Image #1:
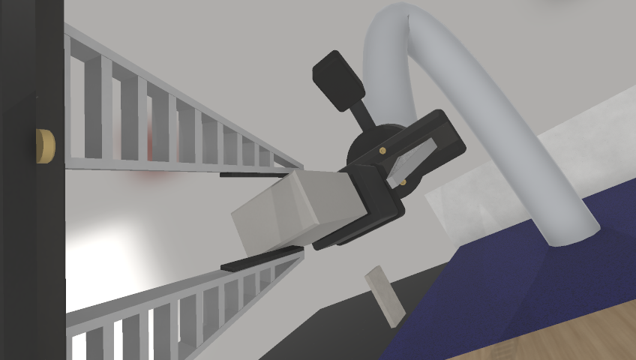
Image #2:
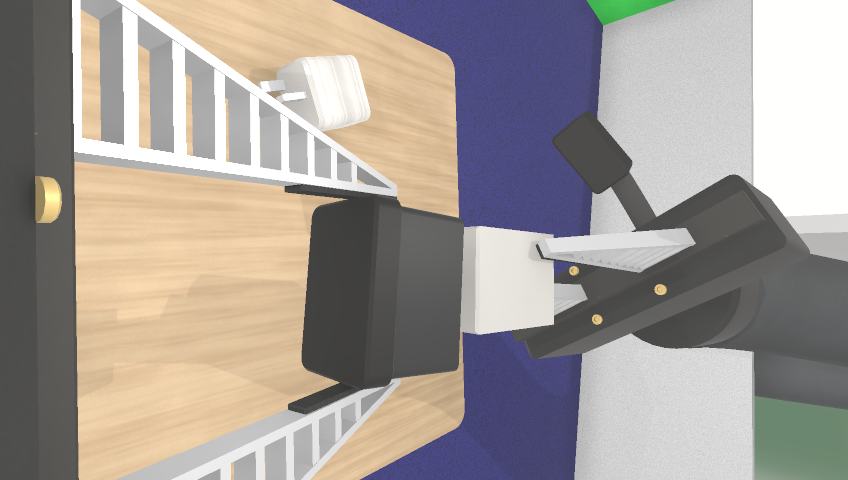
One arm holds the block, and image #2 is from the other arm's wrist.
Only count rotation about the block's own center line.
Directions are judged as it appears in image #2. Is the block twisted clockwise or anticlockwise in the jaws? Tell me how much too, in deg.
Clockwise, 29°
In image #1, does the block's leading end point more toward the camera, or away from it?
Away
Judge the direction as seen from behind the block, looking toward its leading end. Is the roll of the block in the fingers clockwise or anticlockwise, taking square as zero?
Anticlockwise
